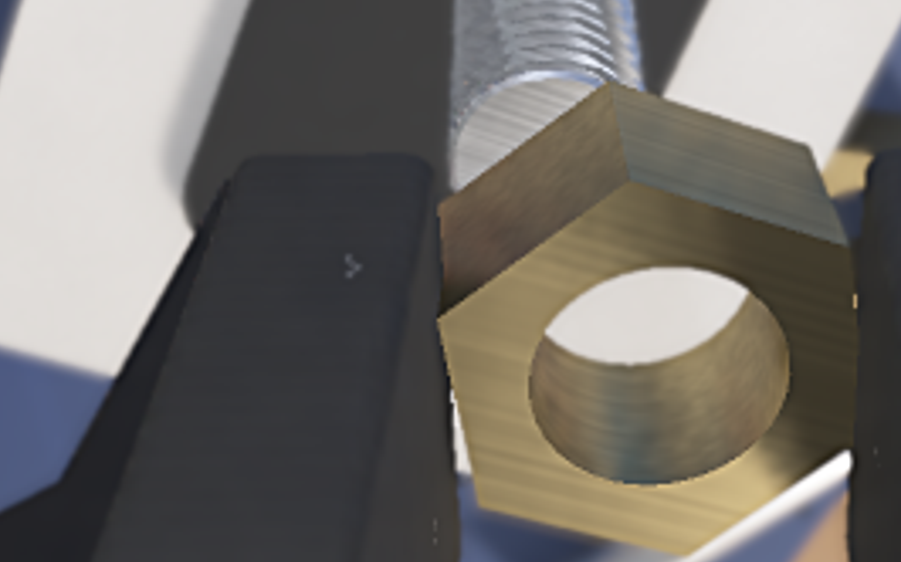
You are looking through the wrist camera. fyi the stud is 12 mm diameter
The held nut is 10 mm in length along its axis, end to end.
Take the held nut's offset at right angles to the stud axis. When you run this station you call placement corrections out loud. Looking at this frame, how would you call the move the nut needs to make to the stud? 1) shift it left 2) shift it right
1
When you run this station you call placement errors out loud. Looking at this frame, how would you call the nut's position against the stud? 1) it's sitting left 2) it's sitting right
2
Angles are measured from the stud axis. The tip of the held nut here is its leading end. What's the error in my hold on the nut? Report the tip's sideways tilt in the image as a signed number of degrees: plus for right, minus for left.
-3°
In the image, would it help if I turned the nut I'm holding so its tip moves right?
Yes
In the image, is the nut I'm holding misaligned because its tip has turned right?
No
